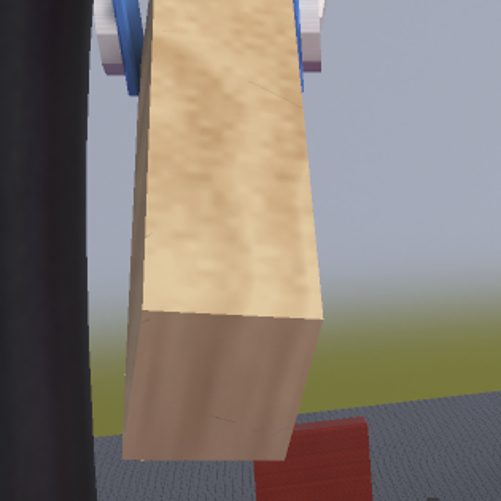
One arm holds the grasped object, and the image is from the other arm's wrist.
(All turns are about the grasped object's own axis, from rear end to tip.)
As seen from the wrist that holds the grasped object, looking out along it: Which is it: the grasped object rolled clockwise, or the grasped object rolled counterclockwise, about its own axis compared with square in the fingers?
Counterclockwise

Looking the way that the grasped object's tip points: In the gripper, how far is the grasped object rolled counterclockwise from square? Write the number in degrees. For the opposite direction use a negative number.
+12

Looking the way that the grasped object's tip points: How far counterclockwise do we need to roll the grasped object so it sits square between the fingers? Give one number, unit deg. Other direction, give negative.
-12

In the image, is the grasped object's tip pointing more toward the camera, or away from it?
Toward

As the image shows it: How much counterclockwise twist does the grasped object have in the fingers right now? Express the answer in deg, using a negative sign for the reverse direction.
-12
